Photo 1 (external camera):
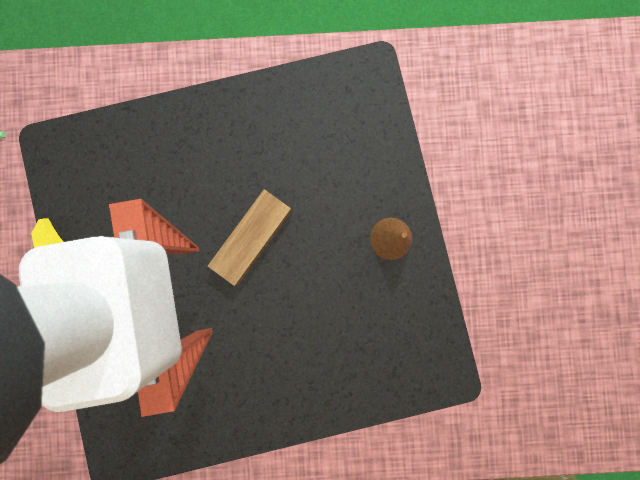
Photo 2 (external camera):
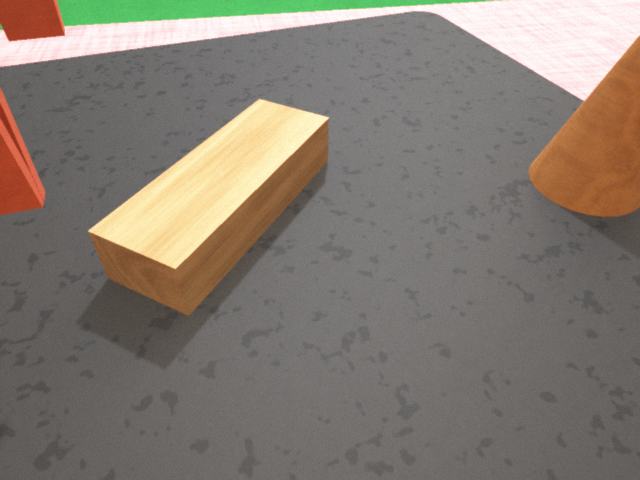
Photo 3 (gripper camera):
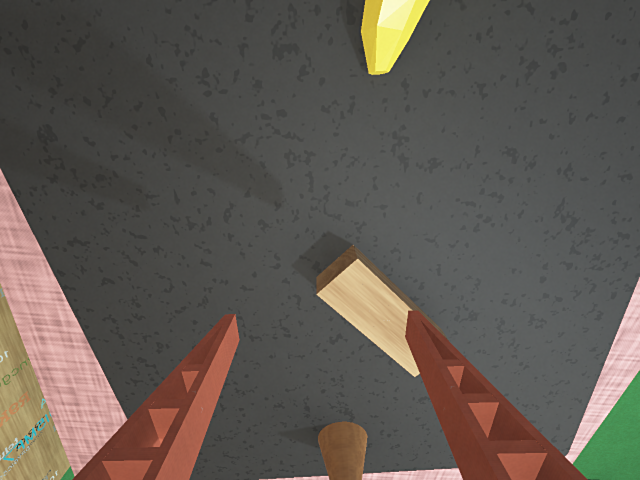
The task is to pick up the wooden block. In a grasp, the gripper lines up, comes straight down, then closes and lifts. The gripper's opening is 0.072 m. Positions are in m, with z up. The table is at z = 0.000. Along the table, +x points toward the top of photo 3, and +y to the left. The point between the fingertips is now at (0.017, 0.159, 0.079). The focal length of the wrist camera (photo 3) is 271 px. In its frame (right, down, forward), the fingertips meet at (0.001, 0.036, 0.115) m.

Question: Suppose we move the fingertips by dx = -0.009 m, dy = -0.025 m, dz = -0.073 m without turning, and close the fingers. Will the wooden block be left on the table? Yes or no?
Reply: Yes

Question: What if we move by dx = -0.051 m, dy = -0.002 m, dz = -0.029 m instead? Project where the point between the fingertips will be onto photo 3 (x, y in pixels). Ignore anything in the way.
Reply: (325, 362)

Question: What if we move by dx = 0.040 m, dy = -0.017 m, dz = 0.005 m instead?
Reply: (370, 242)

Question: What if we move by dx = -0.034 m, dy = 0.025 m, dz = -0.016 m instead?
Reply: (273, 358)
